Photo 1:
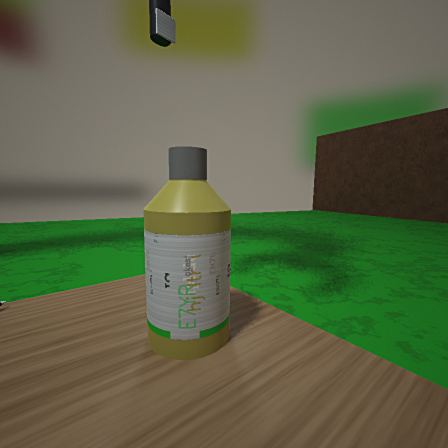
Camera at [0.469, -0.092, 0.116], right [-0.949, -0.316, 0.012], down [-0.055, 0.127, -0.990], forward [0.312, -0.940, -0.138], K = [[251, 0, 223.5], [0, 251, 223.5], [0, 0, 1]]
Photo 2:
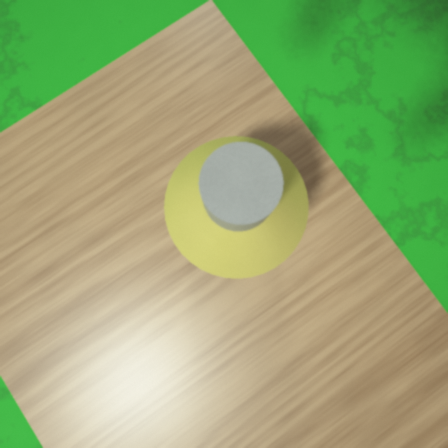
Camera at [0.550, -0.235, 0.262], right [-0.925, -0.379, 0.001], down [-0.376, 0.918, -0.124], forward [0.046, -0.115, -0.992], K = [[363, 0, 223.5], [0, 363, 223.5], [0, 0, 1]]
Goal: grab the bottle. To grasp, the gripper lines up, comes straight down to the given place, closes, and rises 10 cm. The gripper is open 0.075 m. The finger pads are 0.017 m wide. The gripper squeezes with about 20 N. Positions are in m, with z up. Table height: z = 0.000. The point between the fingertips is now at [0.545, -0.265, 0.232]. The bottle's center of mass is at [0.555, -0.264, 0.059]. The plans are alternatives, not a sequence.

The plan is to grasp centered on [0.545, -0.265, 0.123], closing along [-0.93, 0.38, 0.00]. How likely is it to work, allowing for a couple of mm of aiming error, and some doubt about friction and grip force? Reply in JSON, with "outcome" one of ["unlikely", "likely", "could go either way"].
{"outcome": "likely"}

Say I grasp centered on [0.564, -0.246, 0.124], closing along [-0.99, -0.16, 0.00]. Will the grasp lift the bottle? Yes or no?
No

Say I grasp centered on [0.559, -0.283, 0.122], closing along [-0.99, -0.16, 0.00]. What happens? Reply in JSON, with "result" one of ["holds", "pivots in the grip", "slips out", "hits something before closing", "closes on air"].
{"result": "slips out"}
